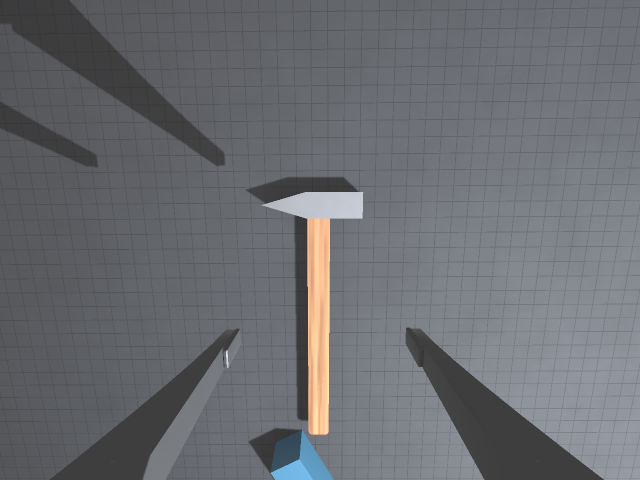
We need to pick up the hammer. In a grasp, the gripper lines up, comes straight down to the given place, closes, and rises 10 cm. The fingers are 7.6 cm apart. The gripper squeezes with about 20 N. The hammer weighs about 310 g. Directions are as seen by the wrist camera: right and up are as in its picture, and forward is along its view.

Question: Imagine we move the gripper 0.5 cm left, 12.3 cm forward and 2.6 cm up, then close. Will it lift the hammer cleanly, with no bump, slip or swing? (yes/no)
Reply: no

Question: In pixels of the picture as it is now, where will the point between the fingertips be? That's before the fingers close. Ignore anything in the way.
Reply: [316, 260]

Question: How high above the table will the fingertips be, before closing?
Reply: 2.0 cm

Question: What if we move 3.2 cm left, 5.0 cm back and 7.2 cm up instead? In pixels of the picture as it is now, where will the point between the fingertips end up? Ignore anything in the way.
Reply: [210, 140]

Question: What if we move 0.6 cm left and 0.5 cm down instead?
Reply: [310, 346]

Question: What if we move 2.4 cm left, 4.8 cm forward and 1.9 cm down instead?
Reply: [283, 340]

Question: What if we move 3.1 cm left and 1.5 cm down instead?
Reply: [256, 368]
